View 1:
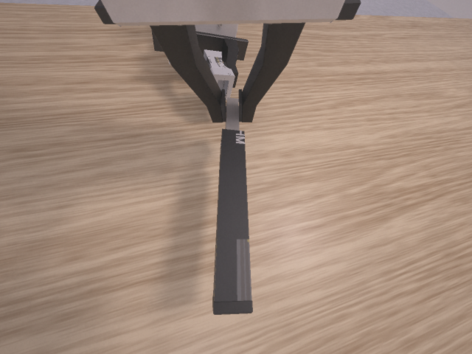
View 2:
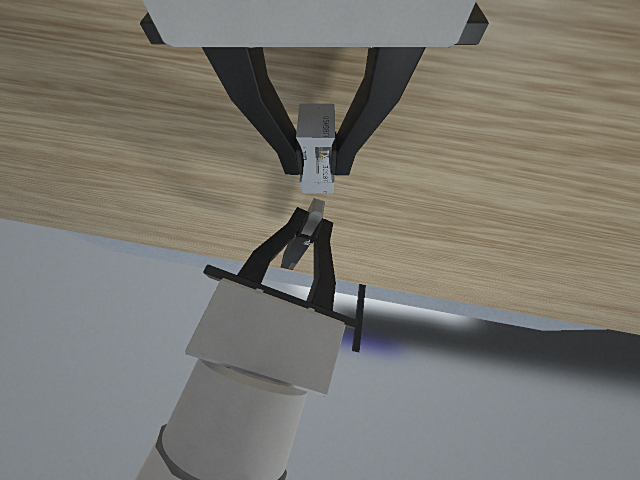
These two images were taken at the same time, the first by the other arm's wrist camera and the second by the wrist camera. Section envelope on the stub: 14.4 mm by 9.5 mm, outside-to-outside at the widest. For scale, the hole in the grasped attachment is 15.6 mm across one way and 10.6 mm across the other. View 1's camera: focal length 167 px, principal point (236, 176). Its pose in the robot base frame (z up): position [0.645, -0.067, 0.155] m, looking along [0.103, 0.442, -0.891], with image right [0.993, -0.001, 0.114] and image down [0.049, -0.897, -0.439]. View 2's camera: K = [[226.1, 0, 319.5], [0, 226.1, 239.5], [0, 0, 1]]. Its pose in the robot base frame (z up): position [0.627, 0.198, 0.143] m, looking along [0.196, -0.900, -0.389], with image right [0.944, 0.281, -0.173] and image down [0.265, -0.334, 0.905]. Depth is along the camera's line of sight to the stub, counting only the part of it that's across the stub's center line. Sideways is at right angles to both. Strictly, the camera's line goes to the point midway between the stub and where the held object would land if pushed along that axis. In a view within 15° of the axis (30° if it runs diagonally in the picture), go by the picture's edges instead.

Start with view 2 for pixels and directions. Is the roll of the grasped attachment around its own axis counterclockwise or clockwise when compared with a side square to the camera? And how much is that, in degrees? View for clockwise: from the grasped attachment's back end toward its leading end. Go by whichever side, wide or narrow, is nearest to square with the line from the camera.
clockwise, 3°
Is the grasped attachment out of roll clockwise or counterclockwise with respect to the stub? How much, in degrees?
counterclockwise, 6°
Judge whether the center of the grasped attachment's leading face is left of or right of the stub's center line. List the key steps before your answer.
Leading end at (317, 177), stub at (319, 205)
Gap along the axis ≈ 25.4 mm
Pushed straight on, it lands at (308, 198)
Its miss has a component of 12.7 px left
Scale that way ≈ 1.33 px/mm
Offset = 12.7 / 1.33 = 9.5 mm
=> left
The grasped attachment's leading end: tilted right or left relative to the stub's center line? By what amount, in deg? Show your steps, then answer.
Leading end at (317, 177)
30 mm back along its center line: (316, 139)
If it were straight, that would be at (333, 143)
The difference has a component of 16.7 px left
At about 1.89 px/mm, that's 16.7 / 1.89 = 8.8 mm
Its back end leans asin(8.8 / 30) = 17° that way, so its leading end points right
=> right, 17°
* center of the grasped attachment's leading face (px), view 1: (222, 88)
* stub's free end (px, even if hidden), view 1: (231, 103)
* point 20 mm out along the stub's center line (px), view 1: (231, 89)
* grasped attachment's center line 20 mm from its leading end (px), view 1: (216, 76)
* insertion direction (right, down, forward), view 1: [0.01, 0.87, -0.49]
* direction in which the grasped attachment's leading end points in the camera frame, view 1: [0.31, 0.85, -0.43]
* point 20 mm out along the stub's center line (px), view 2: (327, 190)
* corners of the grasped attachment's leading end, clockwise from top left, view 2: (303, 163), (333, 163), (333, 193), (300, 193)
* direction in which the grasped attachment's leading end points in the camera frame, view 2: [0.01, 0.44, 0.90]
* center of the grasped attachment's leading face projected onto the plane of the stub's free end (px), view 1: (221, 106)
